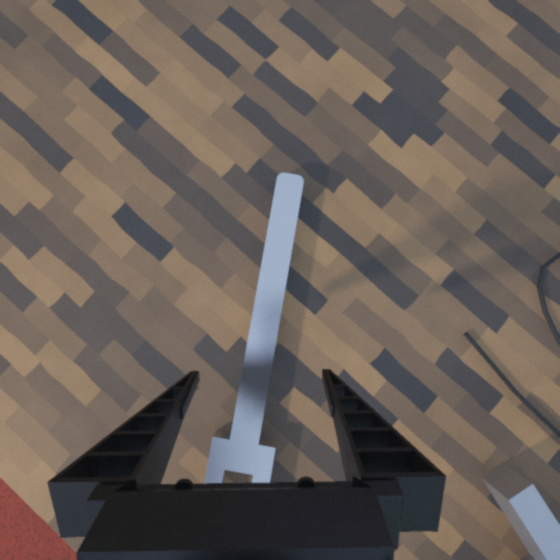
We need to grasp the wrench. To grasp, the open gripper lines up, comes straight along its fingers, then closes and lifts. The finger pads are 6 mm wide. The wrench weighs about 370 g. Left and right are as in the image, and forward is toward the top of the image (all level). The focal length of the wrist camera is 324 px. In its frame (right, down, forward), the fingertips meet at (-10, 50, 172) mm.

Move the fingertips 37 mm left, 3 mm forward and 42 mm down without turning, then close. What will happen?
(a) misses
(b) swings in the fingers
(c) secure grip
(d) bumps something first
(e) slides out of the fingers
d

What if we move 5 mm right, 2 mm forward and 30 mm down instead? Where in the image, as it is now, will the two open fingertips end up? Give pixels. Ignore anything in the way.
(218, 362) and (322, 360)

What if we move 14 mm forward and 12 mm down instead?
(205, 345) and (318, 344)

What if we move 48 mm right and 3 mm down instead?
(290, 374) and (410, 372)

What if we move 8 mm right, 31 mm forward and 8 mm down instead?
(218, 315) and (333, 314)

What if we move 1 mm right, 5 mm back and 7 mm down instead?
(204, 382) and (321, 380)

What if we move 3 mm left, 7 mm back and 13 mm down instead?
(199, 383) and (313, 382)
